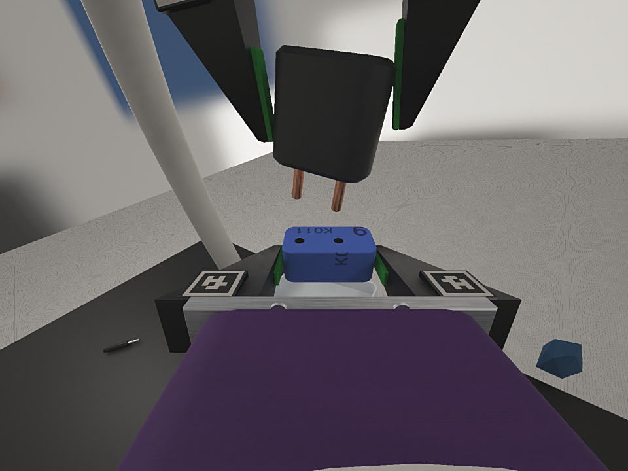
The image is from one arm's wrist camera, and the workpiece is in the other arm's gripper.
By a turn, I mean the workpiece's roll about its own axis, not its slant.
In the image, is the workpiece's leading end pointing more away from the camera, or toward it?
away

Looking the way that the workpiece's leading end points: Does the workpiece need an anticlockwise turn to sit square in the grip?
yes
